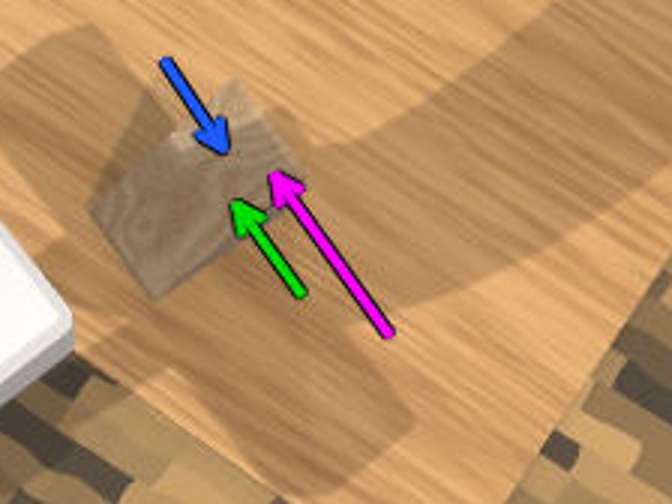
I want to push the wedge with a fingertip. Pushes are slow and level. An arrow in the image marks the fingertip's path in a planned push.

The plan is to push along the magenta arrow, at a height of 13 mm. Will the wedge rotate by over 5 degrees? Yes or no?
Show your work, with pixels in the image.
The push goes from (388, 333) to (275, 176).
In the image, it goes mostly up.
The center of mass is at (213, 184).
The push's line passes right of the center of mass.
Pushing up, right of the center of mass, turns it counterclockwise.
Answer: Yes
